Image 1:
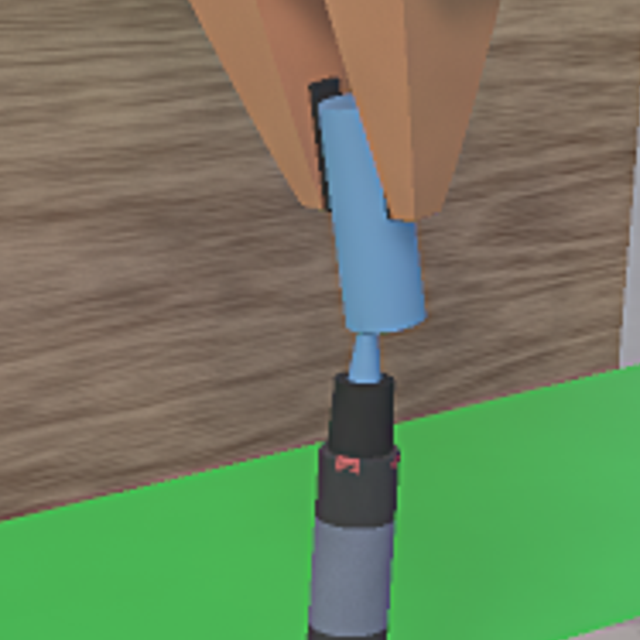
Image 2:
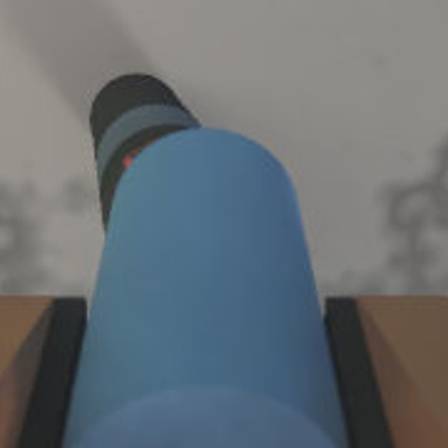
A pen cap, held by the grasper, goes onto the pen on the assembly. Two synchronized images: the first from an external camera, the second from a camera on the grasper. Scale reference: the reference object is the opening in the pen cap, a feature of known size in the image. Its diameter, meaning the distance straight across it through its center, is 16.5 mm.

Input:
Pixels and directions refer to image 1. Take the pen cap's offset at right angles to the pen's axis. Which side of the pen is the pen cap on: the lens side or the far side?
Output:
the far side
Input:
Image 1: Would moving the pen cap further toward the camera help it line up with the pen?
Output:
Yes
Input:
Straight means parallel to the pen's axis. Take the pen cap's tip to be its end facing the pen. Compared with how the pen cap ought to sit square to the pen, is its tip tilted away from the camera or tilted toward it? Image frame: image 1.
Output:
Away from the camera
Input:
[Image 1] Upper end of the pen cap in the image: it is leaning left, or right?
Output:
left
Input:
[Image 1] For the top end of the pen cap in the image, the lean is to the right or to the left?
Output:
left
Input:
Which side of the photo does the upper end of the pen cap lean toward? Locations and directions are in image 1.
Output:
The left.
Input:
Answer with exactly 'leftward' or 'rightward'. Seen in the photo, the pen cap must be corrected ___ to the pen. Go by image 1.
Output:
leftward
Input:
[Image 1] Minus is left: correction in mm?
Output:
-4 mm
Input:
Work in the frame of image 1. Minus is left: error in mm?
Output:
4 mm
